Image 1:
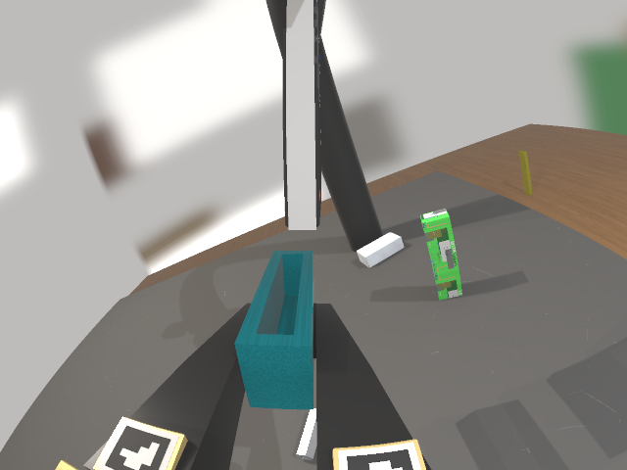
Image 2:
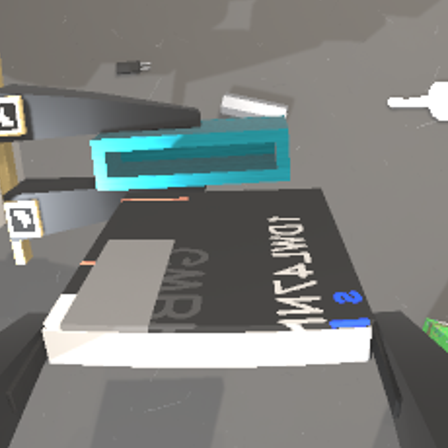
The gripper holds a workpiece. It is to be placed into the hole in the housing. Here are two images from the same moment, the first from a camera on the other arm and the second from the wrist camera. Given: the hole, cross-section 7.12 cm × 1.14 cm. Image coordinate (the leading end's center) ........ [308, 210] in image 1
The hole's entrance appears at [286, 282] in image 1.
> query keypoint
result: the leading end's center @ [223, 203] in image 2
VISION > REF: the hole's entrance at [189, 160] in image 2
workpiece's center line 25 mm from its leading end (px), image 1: [307, 152]
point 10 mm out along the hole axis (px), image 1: [284, 260]
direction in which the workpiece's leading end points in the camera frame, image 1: [0.01, 0.97, 0.24]
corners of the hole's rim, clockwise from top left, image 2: [104, 152], [275, 142], [277, 169], [107, 178]
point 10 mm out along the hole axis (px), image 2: [186, 167]
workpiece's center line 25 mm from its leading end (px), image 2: [220, 229]
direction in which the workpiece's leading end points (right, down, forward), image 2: [-0.02, -0.27, 0.96]
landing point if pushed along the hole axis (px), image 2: [227, 181]
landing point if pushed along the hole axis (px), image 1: [309, 268]

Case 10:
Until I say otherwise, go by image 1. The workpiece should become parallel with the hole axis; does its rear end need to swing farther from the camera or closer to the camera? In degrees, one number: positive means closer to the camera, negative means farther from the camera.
1

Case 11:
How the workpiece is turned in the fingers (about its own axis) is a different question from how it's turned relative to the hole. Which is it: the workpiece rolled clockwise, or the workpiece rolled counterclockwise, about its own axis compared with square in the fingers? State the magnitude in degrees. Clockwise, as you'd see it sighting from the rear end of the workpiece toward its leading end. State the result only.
0°

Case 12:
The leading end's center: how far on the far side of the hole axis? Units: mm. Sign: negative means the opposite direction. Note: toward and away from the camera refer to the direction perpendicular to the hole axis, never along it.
14

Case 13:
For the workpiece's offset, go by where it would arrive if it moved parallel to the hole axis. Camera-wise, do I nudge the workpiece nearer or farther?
nearer
